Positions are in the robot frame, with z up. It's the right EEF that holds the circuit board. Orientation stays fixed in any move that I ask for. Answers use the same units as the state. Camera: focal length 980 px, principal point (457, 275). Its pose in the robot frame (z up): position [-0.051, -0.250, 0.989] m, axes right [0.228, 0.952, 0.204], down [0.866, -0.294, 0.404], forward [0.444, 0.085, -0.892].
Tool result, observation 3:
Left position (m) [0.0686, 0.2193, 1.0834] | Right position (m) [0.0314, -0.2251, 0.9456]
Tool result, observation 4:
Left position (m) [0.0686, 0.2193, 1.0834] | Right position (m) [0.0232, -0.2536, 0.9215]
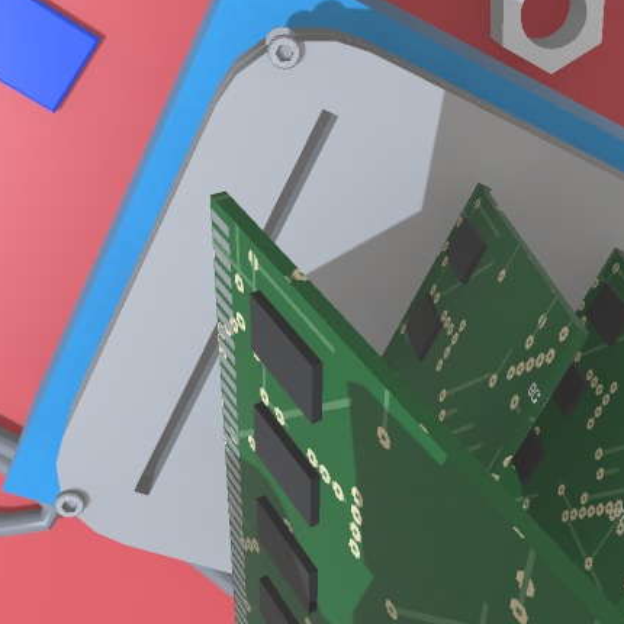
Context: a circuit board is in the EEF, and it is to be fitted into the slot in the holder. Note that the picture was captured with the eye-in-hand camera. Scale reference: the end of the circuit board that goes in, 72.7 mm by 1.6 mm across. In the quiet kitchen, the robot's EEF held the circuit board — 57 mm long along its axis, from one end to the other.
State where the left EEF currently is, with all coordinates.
[0.0686, 0.2193, 1.0834]

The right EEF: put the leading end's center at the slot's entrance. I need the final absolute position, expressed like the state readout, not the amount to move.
[0.0272, -0.2553, 0.8752]

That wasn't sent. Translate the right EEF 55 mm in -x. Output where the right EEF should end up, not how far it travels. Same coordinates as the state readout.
[-0.0318, -0.2536, 0.9215]

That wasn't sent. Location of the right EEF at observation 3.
[0.0314, -0.2251, 0.9456]
